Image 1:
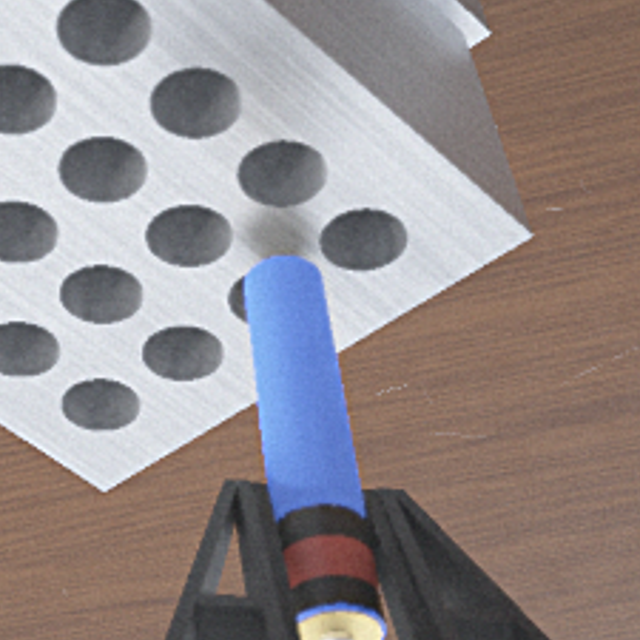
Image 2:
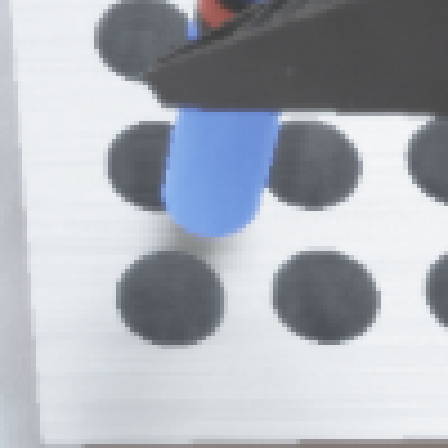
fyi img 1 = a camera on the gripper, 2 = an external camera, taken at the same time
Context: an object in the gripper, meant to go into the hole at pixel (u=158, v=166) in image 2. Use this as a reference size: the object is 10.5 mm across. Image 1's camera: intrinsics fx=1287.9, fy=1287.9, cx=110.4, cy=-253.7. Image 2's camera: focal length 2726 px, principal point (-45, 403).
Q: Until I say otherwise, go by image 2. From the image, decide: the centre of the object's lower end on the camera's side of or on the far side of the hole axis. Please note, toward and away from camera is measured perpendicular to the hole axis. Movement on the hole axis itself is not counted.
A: Camera's side

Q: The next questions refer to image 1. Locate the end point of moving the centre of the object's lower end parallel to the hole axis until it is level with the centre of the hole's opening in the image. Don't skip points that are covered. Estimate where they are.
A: (280, 259)

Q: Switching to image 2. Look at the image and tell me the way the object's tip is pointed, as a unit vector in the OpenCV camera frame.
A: [-0.02, 0.45, 0.89]

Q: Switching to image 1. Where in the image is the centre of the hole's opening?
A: (270, 298)

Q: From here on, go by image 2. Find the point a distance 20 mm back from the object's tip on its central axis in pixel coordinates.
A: (232, 93)

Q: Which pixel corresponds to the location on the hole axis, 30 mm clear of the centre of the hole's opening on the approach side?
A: (193, 5)

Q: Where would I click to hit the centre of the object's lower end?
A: (212, 196)

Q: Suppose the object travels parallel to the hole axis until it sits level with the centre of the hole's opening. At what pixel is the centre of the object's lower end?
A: (208, 213)

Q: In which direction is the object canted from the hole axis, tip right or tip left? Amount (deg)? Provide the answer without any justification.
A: Right, 1.8 deg

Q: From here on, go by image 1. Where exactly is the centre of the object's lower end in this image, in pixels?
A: (283, 280)

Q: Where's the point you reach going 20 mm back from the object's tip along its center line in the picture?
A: (304, 420)

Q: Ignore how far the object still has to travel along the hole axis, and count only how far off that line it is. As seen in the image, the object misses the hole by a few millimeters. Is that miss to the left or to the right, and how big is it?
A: To the right, 2.0 mm

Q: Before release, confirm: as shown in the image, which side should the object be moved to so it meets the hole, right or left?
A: Left
